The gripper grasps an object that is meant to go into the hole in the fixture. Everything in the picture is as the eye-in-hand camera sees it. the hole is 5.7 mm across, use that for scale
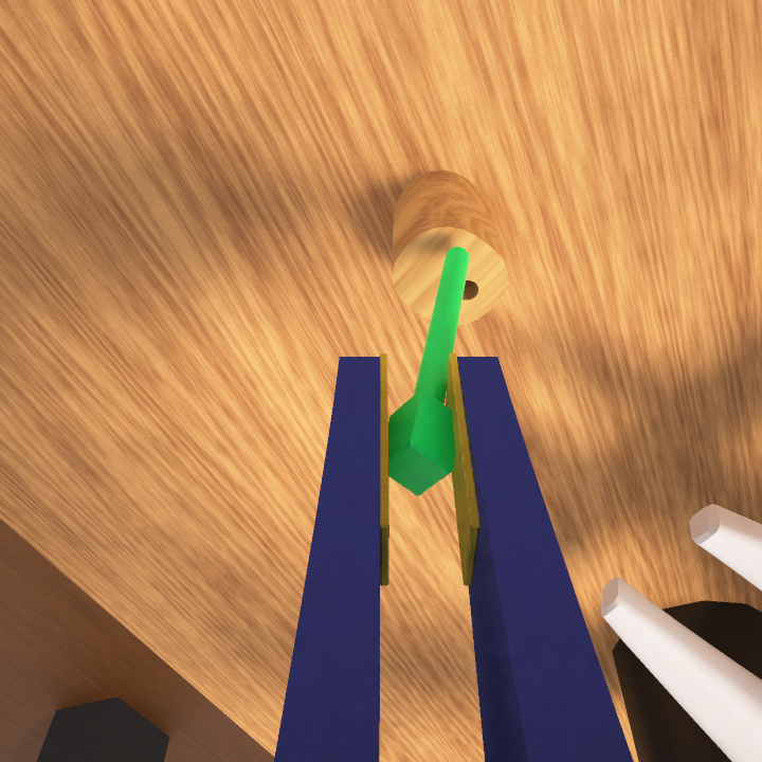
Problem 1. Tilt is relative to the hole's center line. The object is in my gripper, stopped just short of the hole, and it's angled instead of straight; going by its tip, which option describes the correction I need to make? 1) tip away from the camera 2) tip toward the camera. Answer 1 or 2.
2
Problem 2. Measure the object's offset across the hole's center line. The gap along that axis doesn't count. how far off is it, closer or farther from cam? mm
closer, 14 mm
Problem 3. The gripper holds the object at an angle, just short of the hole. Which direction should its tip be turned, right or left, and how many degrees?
Left, 9 degrees
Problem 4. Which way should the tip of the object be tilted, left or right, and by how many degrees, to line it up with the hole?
Left, 9 degrees
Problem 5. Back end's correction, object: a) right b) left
a
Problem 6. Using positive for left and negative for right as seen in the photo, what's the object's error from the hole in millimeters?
+1 mm
